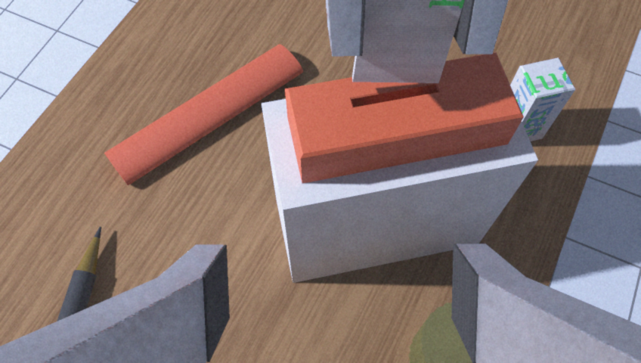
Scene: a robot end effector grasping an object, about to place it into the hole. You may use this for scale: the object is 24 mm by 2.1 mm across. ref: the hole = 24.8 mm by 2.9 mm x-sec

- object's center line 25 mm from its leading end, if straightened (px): (407, 18)
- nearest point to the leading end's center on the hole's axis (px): (397, 85)
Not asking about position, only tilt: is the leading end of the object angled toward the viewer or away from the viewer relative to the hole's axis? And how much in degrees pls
toward, 10°
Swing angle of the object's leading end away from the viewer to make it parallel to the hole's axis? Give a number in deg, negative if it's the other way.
10
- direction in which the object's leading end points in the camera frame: [-0.06, 0.58, 0.81]
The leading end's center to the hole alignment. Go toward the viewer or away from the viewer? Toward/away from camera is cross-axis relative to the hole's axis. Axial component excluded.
toward
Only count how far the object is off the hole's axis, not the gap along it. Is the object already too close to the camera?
No
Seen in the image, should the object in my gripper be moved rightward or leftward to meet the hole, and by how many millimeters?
Rightward, 1 mm
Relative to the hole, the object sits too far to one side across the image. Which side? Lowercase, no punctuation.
left
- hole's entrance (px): (395, 94)
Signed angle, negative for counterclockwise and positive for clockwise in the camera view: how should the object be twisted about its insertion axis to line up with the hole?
-10°
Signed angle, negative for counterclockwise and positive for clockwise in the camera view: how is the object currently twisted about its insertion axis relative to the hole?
10°
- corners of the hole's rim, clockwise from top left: (351, 98), (435, 83), (438, 91), (353, 106)
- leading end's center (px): (395, 80)
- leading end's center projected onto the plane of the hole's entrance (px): (393, 90)
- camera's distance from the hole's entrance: 17.0 cm
